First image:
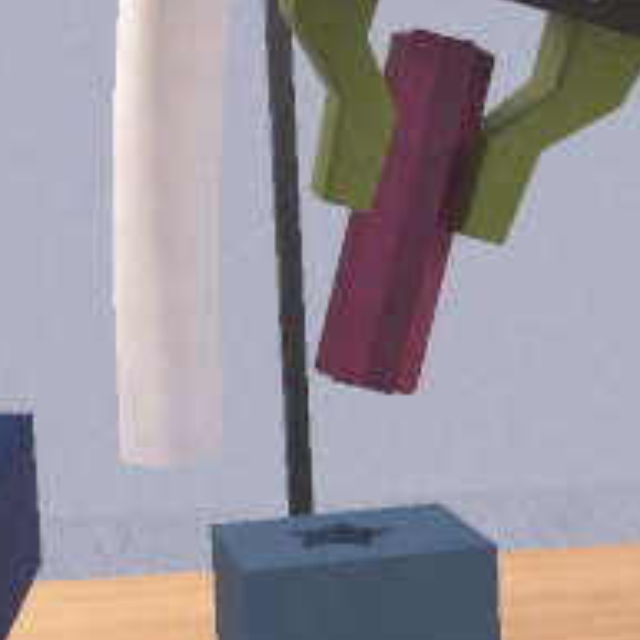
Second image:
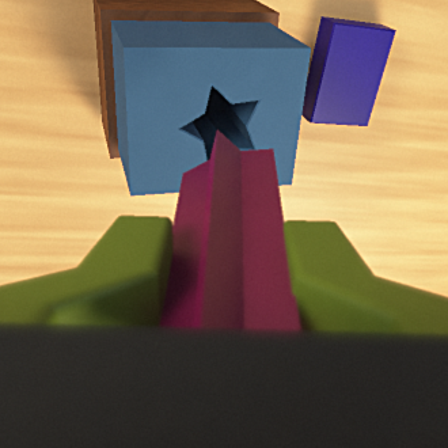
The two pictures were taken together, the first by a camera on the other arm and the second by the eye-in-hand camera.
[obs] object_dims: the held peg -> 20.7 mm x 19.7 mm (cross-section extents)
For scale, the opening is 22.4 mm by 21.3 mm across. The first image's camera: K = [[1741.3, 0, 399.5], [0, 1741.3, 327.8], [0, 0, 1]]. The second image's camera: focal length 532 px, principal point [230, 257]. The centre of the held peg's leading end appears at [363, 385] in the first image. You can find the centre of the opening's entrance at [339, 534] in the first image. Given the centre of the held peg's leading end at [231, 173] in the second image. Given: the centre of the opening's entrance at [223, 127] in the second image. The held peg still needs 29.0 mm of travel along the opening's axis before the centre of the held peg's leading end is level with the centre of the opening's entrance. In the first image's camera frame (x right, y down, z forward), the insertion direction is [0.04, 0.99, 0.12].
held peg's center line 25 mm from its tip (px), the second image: [230, 230]
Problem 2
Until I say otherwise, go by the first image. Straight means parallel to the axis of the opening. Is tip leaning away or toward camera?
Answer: toward
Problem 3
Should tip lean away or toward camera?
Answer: away
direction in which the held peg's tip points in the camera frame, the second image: [0.01, -0.56, 0.83]
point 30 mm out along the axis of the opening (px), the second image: [257, 174]
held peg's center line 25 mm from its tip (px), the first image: [393, 259]
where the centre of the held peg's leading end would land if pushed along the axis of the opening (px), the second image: [202, 126]
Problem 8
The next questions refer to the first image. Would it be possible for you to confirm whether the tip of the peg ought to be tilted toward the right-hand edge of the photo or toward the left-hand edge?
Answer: It ought to be tilted toward the right-hand edge.
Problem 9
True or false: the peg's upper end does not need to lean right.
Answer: true
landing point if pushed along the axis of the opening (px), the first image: [369, 531]
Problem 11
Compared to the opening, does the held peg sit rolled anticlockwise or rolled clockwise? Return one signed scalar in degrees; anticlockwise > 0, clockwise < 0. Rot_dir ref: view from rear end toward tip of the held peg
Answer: +2
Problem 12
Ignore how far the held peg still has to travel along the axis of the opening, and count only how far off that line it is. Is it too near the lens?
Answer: No
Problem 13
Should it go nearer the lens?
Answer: Yes
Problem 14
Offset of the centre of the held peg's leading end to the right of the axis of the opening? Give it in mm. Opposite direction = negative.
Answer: +6
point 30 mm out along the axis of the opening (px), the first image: [333, 382]
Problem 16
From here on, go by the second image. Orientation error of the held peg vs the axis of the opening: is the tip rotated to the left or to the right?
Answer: right
